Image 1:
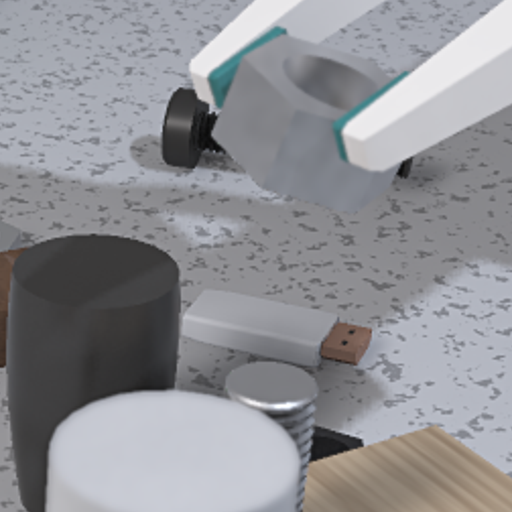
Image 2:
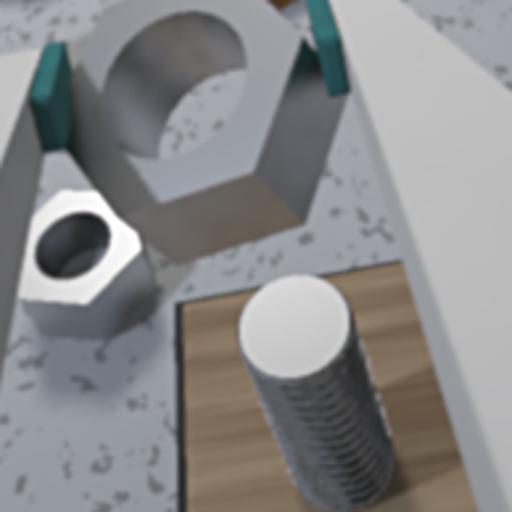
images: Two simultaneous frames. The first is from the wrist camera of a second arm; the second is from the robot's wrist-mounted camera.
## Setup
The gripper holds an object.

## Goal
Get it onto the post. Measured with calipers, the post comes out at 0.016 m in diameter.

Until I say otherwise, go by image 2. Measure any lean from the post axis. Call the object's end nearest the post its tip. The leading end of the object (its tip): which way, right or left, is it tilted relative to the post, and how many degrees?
Right, 14°
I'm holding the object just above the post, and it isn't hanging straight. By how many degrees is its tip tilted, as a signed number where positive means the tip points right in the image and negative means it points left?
14°
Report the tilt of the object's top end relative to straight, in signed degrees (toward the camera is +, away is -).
+9°
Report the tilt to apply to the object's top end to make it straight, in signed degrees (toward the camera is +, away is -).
-9°
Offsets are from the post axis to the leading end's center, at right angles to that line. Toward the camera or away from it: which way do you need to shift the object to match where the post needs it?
Away
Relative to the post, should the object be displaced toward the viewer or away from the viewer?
Away from the viewer
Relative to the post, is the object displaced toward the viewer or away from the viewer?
Toward the viewer
